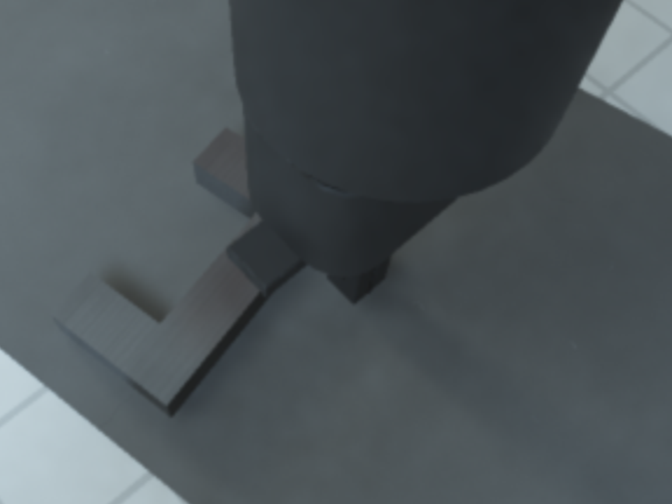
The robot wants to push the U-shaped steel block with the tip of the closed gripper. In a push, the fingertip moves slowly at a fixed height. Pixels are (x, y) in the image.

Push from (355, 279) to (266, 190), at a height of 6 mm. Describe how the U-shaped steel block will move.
It slides, and turns counterclockwise by about 30° (seen from above).
